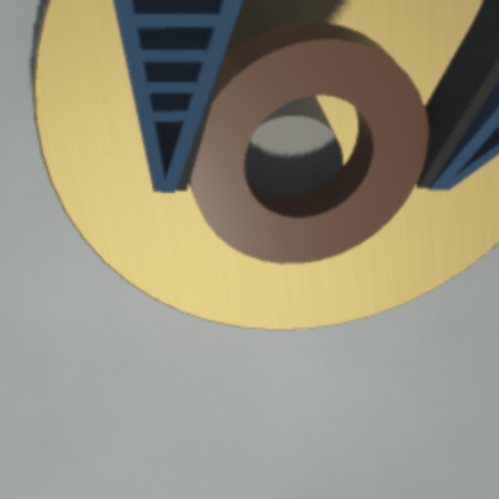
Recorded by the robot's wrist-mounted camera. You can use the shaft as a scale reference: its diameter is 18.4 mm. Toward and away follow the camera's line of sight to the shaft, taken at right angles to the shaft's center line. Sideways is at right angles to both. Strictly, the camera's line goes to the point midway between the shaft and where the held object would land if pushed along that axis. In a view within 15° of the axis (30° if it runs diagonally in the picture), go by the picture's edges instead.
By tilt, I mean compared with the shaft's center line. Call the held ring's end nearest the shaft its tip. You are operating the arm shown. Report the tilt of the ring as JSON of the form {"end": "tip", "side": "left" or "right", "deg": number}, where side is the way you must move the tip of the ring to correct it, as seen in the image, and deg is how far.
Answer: {"end": "tip", "side": "right", "deg": 4}

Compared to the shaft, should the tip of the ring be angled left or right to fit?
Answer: Right.

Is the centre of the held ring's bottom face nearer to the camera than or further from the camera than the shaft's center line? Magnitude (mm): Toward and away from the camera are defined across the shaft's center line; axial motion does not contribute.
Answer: 5.7 mm nearer

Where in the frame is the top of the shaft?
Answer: (287, 169)

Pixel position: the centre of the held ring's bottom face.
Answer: (295, 137)

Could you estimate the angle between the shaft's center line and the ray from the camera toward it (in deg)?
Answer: 25

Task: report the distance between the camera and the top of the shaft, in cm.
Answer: 19.7 cm

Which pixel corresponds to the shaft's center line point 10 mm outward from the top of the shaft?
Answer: (296, 194)

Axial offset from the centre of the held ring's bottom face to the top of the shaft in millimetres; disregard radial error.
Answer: 2.3 mm

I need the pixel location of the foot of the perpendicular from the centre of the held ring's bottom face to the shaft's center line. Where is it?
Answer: (289, 175)

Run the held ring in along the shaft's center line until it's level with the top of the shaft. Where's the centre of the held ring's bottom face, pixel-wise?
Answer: (293, 131)
